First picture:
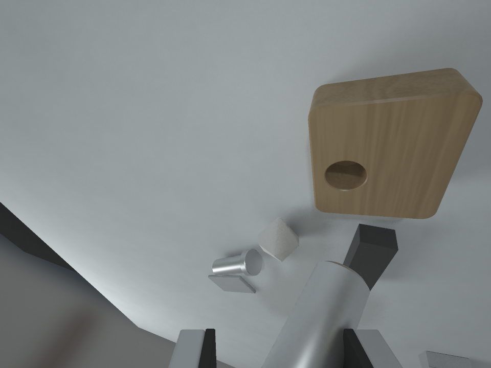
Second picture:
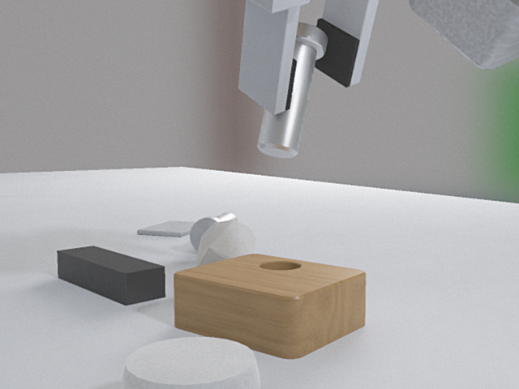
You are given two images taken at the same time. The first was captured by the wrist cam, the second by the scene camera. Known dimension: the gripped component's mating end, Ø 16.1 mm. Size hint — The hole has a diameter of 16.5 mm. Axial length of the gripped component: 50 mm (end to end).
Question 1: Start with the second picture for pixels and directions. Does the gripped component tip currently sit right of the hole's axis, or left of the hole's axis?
Left
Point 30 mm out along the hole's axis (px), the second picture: (279, 189)
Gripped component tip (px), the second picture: (276, 153)
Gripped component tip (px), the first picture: (342, 275)
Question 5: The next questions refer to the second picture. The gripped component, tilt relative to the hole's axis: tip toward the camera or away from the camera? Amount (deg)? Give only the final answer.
Toward, 16 deg
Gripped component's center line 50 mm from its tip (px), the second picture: (300, 34)
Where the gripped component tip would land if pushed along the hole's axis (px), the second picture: (276, 264)
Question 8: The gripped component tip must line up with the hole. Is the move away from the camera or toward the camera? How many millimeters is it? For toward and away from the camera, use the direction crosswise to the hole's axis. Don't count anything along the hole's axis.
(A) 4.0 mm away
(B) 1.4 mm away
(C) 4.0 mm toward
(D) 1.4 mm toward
D
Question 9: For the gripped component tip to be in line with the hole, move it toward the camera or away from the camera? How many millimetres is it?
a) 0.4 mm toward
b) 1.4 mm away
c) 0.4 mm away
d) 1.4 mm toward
d
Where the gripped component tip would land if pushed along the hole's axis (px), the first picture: (344, 179)
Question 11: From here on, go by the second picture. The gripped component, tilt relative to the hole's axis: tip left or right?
Left
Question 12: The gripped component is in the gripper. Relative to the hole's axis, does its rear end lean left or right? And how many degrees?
Right, 11 deg
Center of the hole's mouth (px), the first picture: (345, 176)
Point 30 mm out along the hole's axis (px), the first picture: (344, 234)
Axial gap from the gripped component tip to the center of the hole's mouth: 44.2 mm
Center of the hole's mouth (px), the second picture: (279, 265)
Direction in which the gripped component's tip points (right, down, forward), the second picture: [-0.19, 0.97, -0.17]
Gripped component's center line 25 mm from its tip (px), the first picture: (305, 358)
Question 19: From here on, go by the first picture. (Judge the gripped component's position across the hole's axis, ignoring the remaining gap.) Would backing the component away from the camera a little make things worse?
Yes
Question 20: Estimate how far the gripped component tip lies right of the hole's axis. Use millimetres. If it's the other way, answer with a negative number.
-0.4
